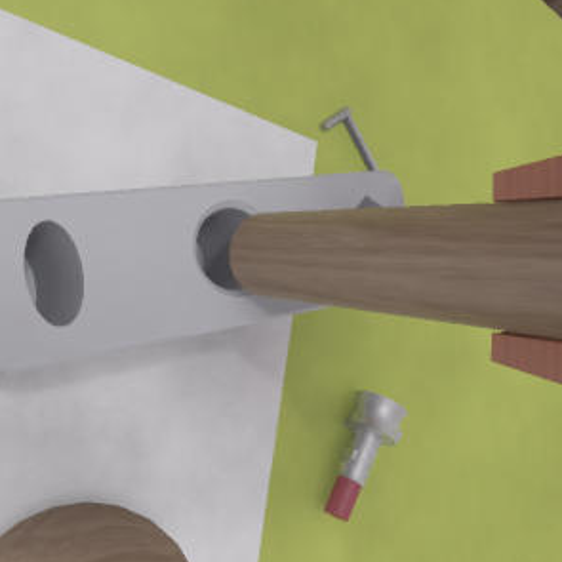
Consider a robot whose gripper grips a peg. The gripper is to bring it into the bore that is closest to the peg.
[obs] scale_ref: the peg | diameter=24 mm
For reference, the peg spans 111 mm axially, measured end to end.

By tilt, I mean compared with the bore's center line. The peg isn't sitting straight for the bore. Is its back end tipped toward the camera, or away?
Toward

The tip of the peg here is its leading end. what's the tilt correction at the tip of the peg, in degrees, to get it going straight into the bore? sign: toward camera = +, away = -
+3°

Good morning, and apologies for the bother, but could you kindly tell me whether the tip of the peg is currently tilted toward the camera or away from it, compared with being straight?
Away

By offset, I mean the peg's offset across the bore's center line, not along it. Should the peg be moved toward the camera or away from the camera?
toward the camera

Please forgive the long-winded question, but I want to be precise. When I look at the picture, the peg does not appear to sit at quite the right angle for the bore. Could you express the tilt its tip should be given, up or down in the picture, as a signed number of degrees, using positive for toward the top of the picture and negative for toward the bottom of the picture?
-8°

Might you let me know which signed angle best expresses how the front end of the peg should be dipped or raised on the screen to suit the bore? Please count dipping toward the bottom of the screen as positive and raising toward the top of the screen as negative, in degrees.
+8°

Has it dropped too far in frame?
Yes
